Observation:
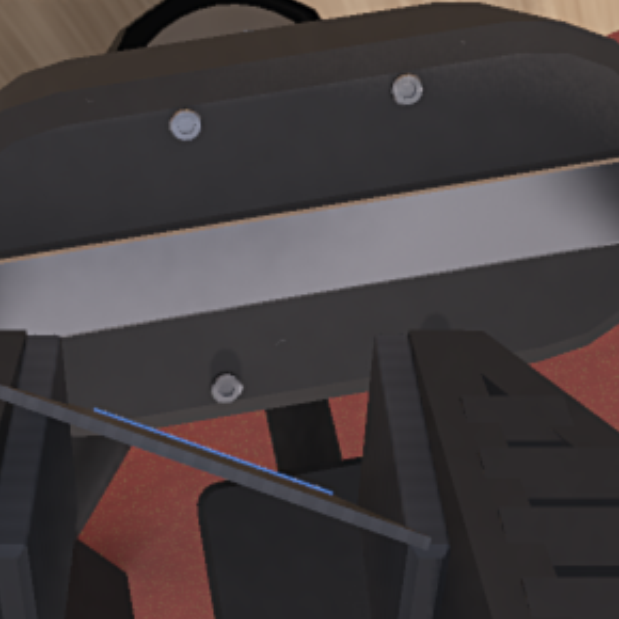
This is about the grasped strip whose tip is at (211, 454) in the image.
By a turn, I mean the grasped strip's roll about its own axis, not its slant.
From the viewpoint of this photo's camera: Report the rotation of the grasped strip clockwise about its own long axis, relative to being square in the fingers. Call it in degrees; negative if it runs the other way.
+19
